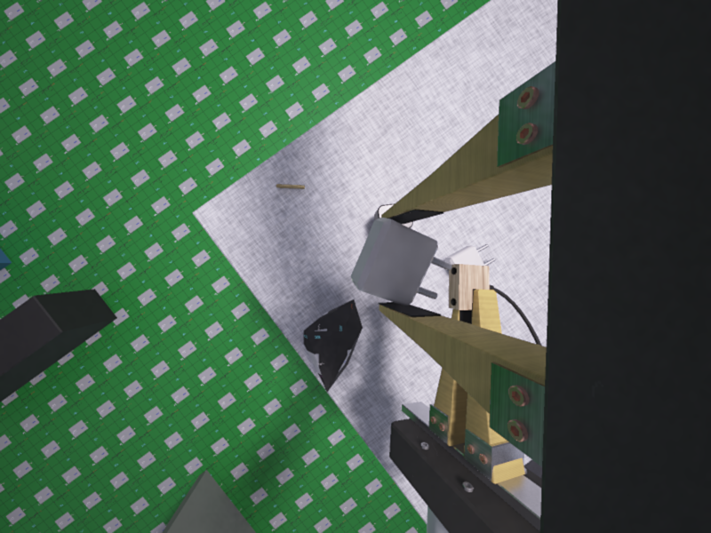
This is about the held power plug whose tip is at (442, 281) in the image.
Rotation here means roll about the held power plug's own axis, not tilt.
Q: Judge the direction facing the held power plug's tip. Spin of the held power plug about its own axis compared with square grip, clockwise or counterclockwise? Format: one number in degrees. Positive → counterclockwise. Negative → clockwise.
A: +13.6
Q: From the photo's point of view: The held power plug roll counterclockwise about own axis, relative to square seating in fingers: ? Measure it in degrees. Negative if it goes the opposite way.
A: -13.6
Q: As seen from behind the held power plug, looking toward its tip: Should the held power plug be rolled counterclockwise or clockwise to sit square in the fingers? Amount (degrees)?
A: Counterclockwise, 13.6°
